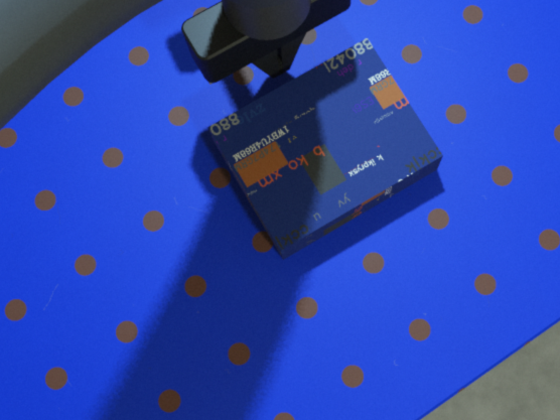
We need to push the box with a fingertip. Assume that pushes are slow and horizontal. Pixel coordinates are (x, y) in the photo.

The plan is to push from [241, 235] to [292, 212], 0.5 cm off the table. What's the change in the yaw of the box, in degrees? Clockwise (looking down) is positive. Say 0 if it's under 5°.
-10
